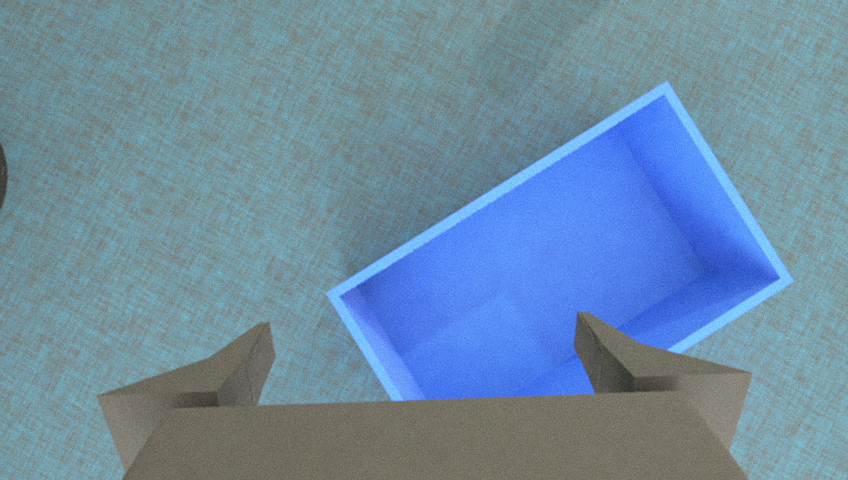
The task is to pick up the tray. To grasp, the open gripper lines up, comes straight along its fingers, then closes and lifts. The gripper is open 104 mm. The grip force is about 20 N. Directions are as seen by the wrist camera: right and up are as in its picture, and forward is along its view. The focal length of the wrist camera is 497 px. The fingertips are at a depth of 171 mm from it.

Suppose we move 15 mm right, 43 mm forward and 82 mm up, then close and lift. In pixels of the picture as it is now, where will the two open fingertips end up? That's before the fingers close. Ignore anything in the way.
(337, 129) and (578, 121)

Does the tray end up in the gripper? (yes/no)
no

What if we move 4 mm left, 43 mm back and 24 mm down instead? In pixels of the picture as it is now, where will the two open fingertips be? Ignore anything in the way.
(205, 466) and (609, 451)

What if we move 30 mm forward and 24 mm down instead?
(295, 384) and (552, 375)

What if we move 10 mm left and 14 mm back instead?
(228, 348) and (558, 337)

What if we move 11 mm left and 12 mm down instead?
(239, 373) and (542, 362)
